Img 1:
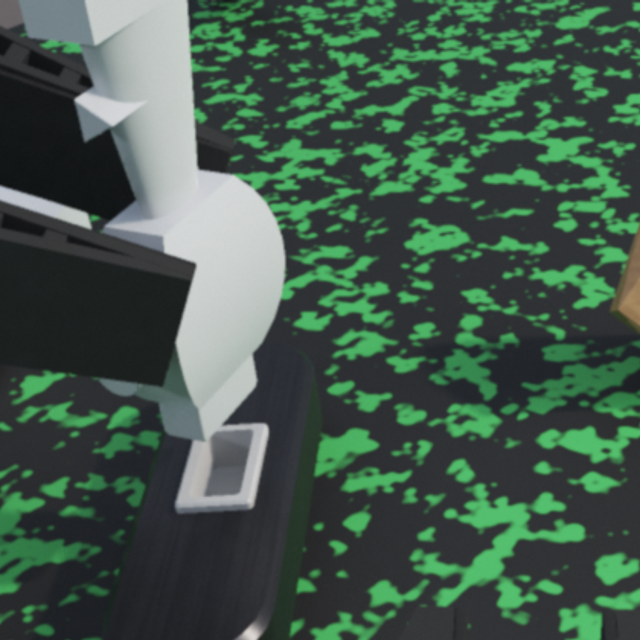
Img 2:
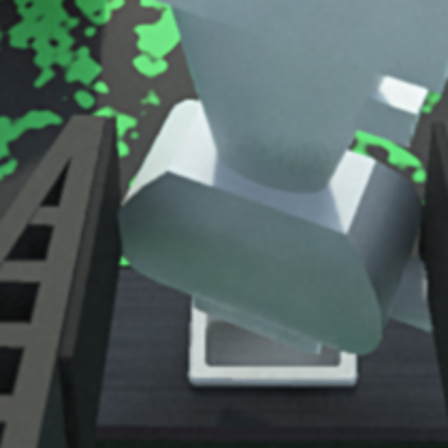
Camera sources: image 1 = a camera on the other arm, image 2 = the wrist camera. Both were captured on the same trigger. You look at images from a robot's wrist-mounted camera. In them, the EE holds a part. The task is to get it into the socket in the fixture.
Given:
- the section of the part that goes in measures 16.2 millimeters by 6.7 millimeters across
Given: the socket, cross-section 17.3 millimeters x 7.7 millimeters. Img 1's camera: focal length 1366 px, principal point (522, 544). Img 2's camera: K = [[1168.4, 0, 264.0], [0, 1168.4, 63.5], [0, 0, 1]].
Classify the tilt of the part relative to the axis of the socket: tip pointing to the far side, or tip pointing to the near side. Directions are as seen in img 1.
Far side
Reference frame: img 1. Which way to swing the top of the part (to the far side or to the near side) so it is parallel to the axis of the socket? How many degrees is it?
2° to the far side
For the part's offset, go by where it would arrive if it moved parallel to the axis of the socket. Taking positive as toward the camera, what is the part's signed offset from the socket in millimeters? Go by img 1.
-1.0 mm
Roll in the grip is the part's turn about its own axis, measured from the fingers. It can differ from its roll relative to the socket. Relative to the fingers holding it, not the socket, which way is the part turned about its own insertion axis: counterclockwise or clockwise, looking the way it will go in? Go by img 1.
Clockwise
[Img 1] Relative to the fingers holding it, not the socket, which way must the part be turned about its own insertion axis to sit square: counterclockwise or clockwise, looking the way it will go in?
Counterclockwise
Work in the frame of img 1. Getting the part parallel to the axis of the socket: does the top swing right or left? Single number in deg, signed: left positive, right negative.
1
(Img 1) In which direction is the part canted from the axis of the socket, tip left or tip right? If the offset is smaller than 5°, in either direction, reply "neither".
neither
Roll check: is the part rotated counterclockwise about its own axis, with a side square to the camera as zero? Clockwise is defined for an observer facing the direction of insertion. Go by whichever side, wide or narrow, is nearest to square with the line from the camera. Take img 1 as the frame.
No
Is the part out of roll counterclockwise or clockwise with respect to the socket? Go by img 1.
Clockwise
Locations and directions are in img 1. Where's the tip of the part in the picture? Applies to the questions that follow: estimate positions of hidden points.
(212, 409)
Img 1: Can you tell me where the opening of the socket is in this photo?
(222, 462)
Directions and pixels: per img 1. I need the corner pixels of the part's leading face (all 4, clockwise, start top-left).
(219, 378), (256, 385), (205, 442), (167, 434)
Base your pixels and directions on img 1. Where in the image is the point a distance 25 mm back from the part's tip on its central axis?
(182, 259)
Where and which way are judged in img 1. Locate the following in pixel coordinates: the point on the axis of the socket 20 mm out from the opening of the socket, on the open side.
(195, 348)
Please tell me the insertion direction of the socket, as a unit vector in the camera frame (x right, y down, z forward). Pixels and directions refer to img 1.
[0.05, 0.78, 0.63]
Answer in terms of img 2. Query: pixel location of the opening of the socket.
(273, 337)
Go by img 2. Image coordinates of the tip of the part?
(264, 309)
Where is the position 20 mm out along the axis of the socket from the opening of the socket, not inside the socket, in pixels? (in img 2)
(273, 272)
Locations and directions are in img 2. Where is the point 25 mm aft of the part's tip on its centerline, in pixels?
(269, 208)
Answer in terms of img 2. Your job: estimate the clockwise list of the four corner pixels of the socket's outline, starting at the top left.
(206, 308), (340, 308), (342, 367), (203, 366)
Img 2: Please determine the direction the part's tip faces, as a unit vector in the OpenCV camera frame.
[-0.02, 0.59, 0.81]
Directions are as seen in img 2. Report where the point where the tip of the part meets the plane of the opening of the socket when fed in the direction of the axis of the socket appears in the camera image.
(264, 336)
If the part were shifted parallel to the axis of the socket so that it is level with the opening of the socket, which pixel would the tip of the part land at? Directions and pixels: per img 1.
(224, 458)
